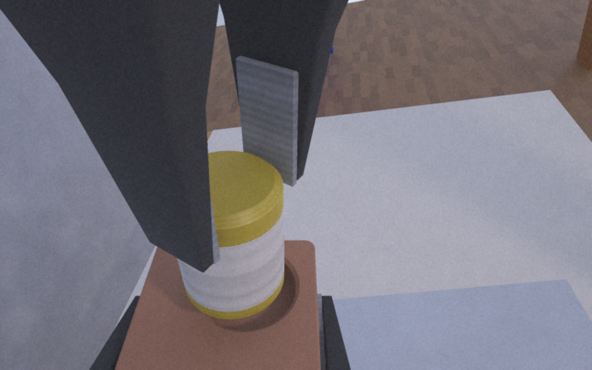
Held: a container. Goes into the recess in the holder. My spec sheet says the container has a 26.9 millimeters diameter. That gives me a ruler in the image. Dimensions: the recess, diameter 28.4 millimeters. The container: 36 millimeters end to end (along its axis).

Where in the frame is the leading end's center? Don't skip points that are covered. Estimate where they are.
[235, 280]
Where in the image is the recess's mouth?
[248, 285]
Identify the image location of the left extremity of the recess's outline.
[200, 294]
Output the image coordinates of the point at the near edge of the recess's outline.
[255, 327]
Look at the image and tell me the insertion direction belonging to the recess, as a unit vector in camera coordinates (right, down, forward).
[0.00, 0.77, 0.64]
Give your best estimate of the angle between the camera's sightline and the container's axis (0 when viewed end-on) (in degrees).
38
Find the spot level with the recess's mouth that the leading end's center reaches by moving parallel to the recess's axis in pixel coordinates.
[238, 298]
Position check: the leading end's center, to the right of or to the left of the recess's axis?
Left
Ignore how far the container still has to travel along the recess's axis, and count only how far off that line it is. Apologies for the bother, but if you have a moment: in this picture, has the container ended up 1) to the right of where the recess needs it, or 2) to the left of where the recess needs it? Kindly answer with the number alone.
2
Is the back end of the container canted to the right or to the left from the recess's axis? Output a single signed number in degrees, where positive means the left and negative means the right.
-1
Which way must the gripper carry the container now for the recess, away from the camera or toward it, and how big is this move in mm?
Away from the camera, 3.8 mm.
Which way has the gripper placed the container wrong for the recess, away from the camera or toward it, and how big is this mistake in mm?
Toward the camera, 3.8 mm.
